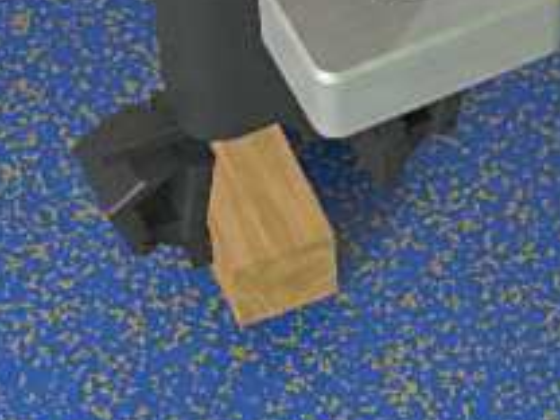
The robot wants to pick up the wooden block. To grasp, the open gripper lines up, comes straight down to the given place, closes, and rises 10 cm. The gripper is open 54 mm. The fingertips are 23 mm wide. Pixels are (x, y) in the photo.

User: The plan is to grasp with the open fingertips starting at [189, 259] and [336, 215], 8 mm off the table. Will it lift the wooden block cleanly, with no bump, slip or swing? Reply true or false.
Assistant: true
